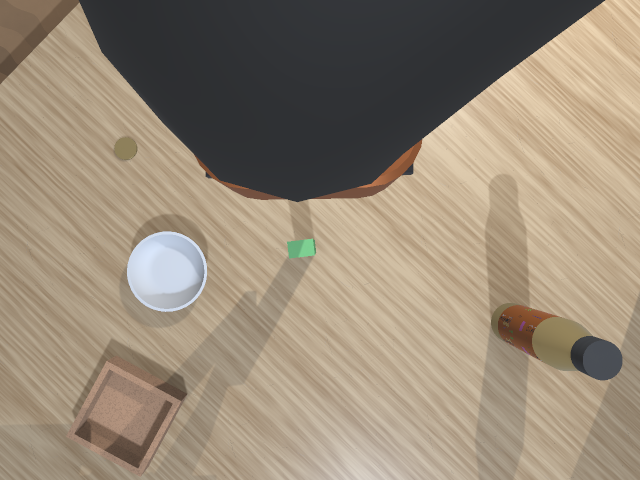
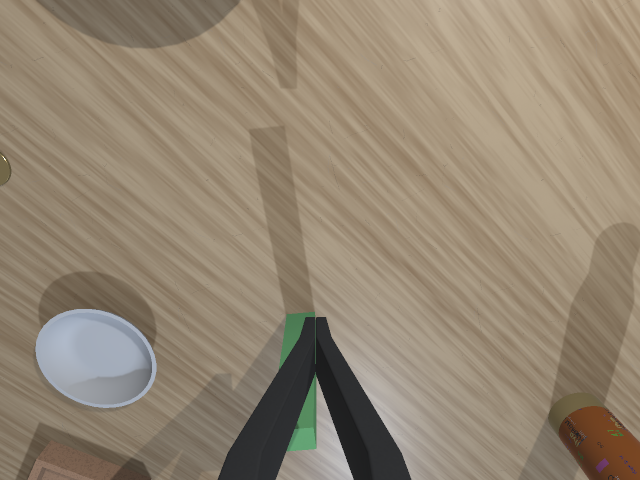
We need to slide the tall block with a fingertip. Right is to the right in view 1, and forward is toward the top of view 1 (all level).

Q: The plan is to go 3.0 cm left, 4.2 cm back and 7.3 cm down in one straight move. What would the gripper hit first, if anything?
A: The tall block
